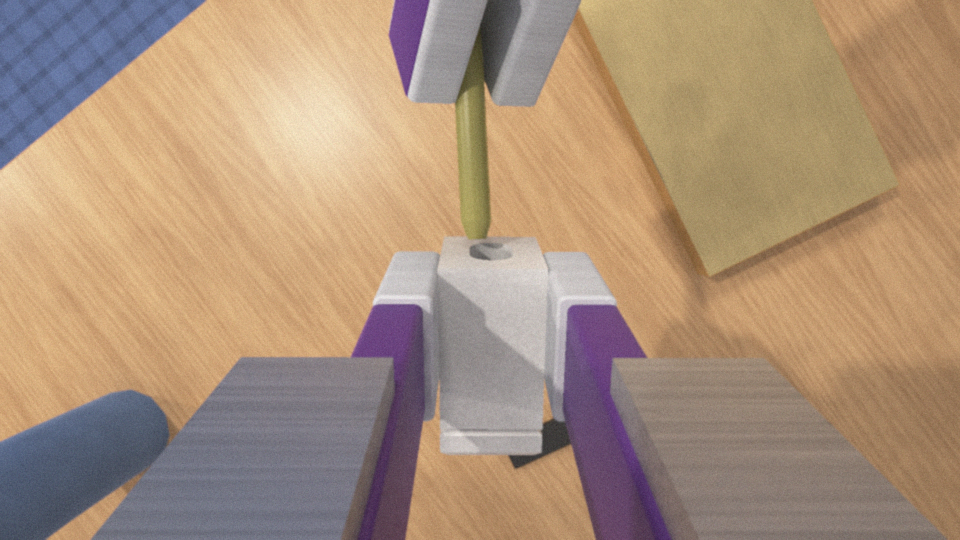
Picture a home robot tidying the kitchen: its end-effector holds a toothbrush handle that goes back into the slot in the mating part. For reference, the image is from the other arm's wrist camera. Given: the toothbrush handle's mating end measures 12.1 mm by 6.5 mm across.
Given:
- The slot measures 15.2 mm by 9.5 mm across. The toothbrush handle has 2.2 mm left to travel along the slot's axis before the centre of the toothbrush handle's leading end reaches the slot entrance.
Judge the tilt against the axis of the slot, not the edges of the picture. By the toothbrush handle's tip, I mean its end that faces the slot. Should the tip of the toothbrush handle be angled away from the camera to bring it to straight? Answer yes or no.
yes
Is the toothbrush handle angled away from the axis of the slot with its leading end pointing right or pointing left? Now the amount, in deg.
right, 3 deg
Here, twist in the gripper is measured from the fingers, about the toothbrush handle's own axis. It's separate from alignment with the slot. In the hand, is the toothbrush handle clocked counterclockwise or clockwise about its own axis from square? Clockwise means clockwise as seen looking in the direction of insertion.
clockwise
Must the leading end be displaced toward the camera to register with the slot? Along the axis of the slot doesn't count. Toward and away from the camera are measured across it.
yes
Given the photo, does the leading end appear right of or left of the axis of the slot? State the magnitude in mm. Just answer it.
left, 3.1 mm
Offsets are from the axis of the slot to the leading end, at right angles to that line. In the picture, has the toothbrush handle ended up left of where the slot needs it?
Yes
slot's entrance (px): (491, 251)
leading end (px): (477, 239)
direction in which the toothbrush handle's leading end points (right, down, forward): [0.05, 1.00, 0.03]
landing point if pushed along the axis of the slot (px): (477, 248)
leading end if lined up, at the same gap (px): (491, 241)
